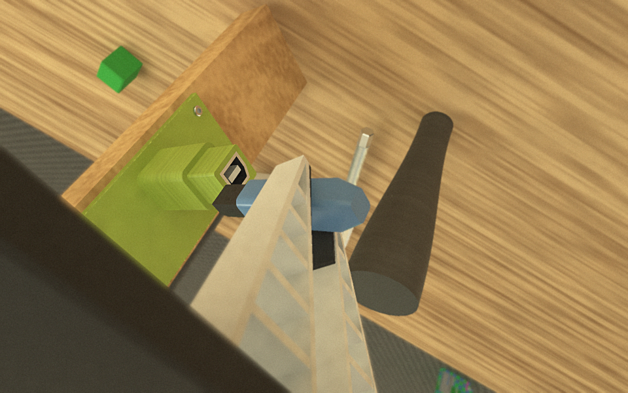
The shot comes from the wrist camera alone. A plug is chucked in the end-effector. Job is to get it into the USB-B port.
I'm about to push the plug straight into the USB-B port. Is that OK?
No. Tilt the plug's rear end 3.1° away from the viewer, pivoting on its tip. Shift the plug 9 mm toward the top of the picture and 9 mm away from the viewer. Then push it straight in.

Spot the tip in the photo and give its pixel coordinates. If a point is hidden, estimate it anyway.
[225, 202]

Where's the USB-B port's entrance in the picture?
[236, 173]

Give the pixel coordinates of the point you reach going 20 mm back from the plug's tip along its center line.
[272, 203]

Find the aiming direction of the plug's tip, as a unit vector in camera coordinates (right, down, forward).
[-0.78, -0.01, 0.63]

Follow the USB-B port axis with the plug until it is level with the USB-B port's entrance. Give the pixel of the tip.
[217, 202]
